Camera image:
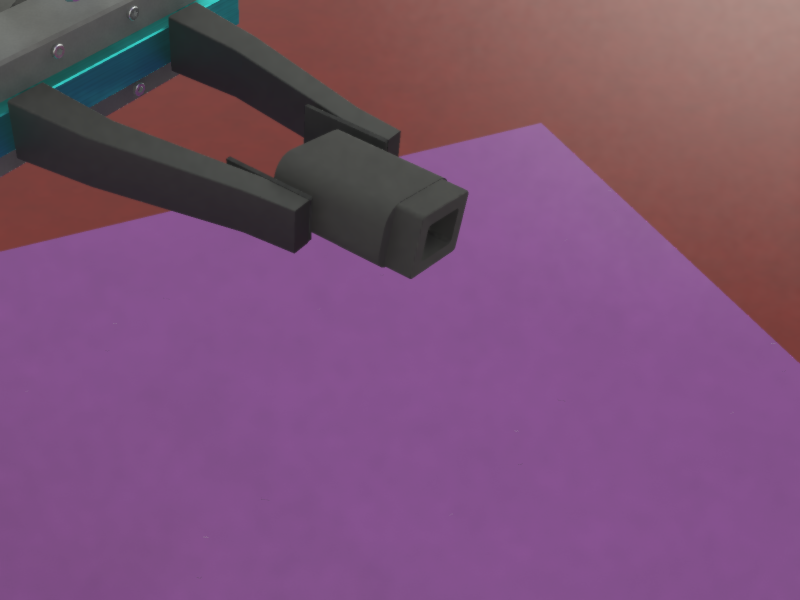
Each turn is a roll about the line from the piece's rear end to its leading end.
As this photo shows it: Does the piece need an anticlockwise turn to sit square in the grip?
Yes
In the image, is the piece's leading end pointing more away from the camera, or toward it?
Toward
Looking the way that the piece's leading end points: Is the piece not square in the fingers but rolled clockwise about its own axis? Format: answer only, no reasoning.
No
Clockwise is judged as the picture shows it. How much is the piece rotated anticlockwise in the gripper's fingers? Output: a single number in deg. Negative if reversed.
-11
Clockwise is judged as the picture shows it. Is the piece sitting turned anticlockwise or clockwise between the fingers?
Clockwise
